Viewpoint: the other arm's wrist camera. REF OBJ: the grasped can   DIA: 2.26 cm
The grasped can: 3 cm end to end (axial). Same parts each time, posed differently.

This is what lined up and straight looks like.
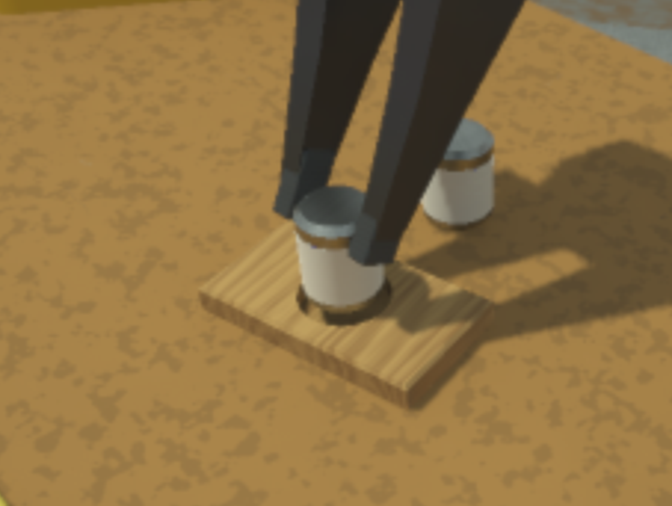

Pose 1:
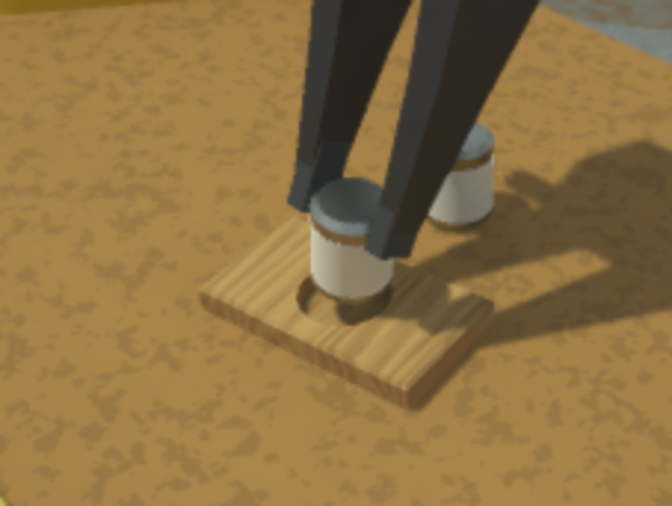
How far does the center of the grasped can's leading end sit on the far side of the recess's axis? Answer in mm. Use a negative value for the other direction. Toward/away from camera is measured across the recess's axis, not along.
1.5
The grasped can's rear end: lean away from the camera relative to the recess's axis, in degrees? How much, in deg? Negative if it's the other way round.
-6
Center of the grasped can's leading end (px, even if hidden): (351, 280)
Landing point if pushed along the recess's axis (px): (352, 289)

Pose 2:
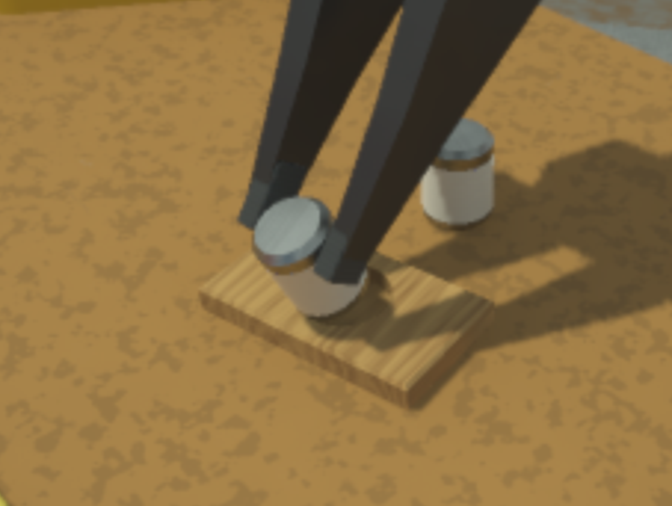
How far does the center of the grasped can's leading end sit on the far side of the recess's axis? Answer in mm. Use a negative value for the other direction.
-2.4
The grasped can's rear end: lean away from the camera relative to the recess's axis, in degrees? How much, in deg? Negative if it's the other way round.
-10
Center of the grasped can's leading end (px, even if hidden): (334, 290)
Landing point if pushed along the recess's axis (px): (335, 300)

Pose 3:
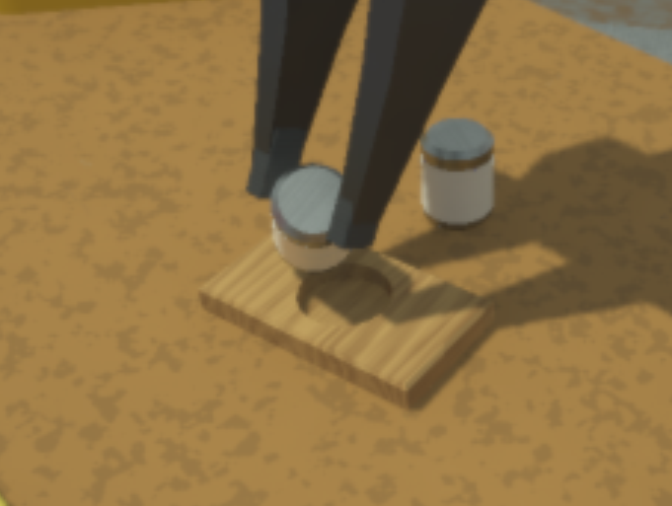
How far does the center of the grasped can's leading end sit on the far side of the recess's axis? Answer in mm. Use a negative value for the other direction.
17.0
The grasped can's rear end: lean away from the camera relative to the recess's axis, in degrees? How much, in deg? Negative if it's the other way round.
-33
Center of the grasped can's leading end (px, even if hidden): (314, 238)
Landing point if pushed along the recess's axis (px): (316, 259)

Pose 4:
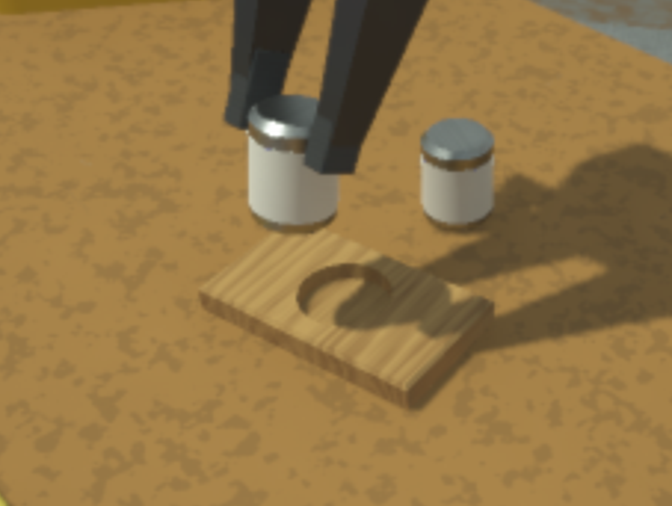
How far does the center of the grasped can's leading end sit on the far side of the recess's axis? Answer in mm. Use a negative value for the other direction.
-3.1
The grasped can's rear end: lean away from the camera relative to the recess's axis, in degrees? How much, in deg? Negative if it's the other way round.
6
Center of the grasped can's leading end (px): (293, 217)
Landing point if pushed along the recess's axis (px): (306, 305)

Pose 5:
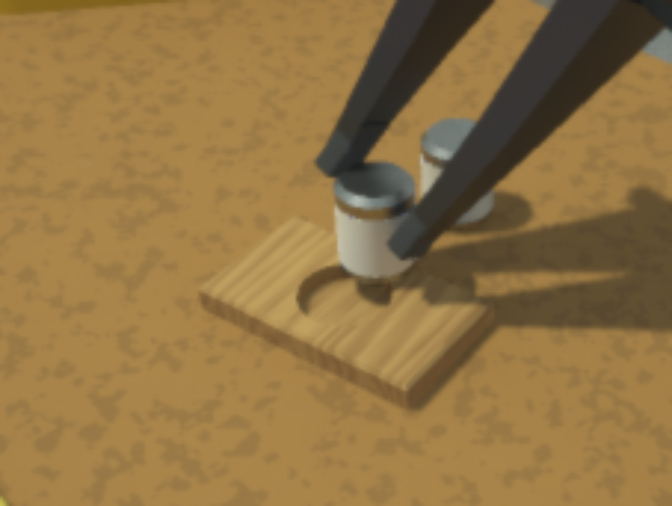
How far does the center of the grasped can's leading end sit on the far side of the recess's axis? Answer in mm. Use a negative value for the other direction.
10.8
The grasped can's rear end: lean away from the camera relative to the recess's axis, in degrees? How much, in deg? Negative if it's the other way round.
1
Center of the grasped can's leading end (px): (378, 265)
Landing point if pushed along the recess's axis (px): (378, 266)

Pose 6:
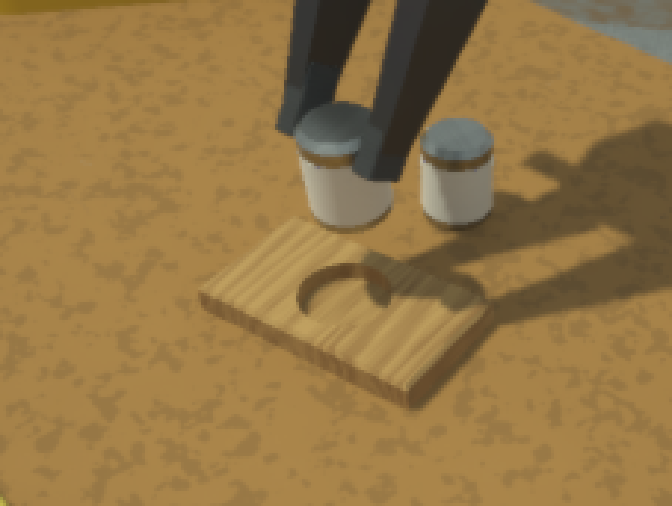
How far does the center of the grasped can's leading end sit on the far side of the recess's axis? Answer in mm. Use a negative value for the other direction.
9.4
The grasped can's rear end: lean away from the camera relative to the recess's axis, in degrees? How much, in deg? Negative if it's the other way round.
-4
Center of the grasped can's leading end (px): (353, 211)
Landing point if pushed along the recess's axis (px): (359, 271)

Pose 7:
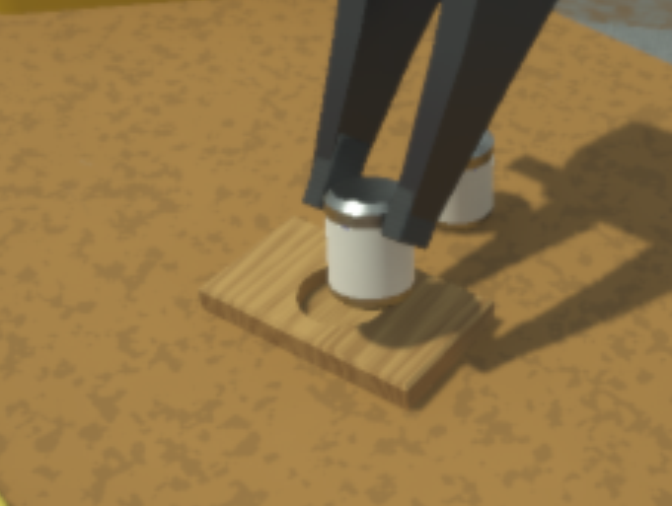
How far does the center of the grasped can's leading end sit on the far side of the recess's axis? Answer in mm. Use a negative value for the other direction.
-13.6
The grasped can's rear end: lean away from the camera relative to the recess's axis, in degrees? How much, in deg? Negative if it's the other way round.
13
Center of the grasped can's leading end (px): (372, 293)
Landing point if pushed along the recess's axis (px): (374, 323)
